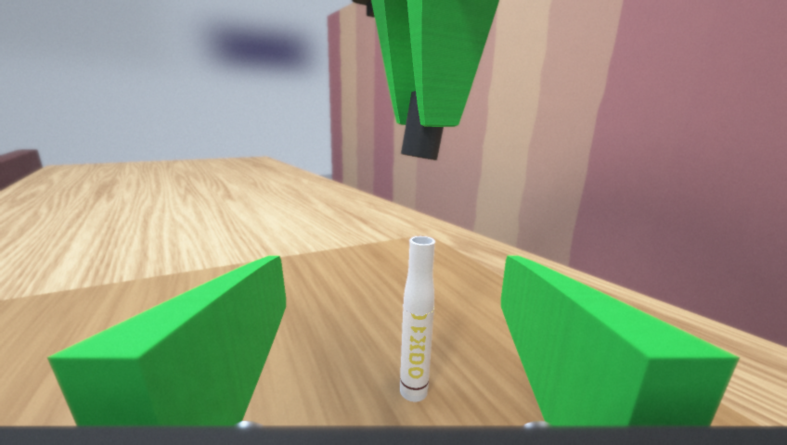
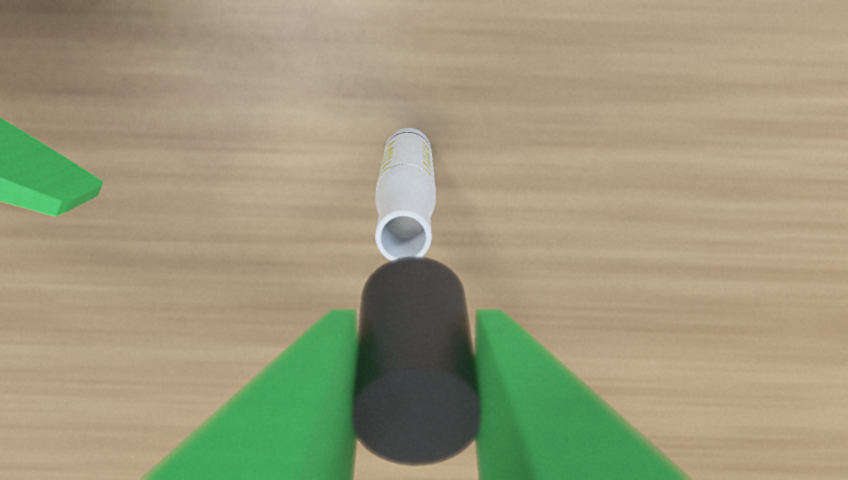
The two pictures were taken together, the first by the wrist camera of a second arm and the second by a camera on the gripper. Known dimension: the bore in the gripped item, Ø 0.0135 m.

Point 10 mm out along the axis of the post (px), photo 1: [423, 220]
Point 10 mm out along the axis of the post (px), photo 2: [402, 254]
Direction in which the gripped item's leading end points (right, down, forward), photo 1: [-0.17, 0.97, 0.20]
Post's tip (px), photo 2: [403, 237]
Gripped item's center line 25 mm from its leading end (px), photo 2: [417, 413]
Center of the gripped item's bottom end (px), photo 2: [413, 299]

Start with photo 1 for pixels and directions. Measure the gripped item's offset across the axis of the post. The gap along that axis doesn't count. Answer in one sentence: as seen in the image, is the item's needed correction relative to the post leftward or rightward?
Its needed correction is rightward.

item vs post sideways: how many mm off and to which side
3.7 mm, left
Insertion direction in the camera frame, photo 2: [0.00, -0.33, 0.94]

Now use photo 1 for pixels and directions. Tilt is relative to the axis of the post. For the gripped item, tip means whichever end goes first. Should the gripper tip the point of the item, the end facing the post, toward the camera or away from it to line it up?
Away from it

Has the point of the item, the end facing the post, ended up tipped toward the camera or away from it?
Toward the camera
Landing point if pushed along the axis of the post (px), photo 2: [414, 224]
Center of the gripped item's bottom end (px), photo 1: [418, 157]
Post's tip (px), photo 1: [422, 240]
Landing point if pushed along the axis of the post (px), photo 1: [414, 239]
